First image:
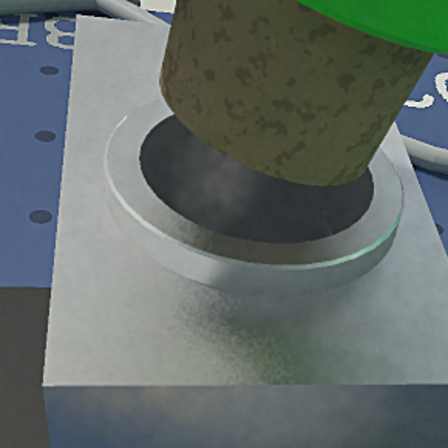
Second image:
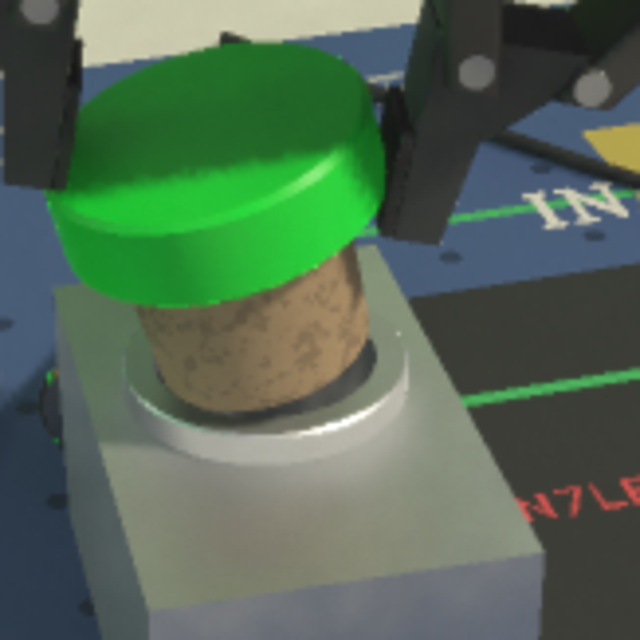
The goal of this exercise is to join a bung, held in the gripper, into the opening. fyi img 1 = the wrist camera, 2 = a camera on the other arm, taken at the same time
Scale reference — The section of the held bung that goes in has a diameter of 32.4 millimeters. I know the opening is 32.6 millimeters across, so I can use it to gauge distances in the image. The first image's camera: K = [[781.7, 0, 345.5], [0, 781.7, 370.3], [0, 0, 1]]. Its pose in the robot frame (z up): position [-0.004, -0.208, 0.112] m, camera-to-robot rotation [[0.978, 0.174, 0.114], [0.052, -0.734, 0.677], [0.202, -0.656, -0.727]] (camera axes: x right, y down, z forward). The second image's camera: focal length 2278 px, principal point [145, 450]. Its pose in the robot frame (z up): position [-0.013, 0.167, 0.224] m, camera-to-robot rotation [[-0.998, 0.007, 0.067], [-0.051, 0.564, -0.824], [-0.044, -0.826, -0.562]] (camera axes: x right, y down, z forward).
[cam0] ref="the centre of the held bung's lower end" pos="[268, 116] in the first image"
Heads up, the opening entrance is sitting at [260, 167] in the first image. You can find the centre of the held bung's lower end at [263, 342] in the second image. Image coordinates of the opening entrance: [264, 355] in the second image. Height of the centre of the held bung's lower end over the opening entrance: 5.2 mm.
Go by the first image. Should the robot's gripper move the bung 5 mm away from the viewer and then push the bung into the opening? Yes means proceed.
No. That move goes the wrong way. Swing the bung's upper end 13° to the left and 4° toward the viewer, pivoting on its lower end. Move the bung 5 mm toward the viewer. Then push it straight in.
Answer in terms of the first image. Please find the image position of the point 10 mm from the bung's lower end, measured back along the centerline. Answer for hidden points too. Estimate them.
[295, 49]
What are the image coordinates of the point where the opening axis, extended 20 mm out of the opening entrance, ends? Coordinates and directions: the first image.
[280, 26]
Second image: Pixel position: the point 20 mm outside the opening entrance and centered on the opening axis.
[262, 234]
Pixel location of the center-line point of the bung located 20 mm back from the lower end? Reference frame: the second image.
[230, 226]
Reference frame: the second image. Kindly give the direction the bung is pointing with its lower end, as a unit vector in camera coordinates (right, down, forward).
[0.26, 0.76, 0.60]
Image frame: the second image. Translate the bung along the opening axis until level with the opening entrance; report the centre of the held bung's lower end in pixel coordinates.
[264, 373]
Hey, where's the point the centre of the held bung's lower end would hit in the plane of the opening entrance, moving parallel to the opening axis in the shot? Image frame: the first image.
[263, 148]
